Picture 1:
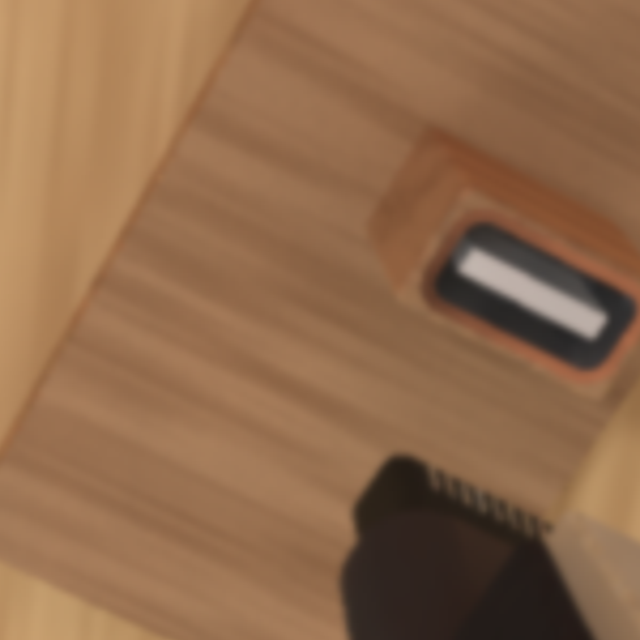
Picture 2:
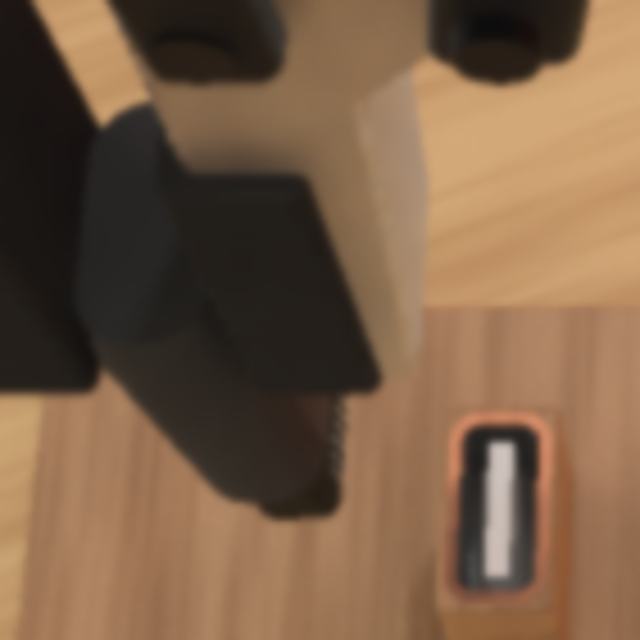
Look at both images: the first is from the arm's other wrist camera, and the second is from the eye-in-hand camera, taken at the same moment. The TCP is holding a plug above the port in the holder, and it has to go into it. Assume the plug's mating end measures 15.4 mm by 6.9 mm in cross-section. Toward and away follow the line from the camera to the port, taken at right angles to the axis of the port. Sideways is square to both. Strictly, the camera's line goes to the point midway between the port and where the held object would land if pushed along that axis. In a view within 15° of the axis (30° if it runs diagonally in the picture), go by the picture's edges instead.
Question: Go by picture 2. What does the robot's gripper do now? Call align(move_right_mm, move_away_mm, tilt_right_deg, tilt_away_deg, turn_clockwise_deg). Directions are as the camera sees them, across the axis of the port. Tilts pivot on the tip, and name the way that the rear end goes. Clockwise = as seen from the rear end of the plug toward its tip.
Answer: align(12.8, -6.8, 5, -2, 0)
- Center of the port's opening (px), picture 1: (535, 297)
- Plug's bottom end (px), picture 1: (457, 525)
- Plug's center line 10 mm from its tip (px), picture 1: (476, 596)
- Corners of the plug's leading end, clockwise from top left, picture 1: (393, 444), (572, 533), (519, 603), (343, 517)
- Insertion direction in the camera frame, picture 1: [0.02, -0.43, 0.90]
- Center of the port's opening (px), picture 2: (498, 507)
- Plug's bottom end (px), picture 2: (306, 432)
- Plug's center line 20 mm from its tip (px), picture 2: (236, 338)
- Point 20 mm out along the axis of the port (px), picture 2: (474, 427)
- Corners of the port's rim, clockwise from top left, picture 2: (461, 424), (540, 424), (535, 592), (454, 592)
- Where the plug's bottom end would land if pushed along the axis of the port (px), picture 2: (336, 493)
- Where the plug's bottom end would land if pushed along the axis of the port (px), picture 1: (422, 443)
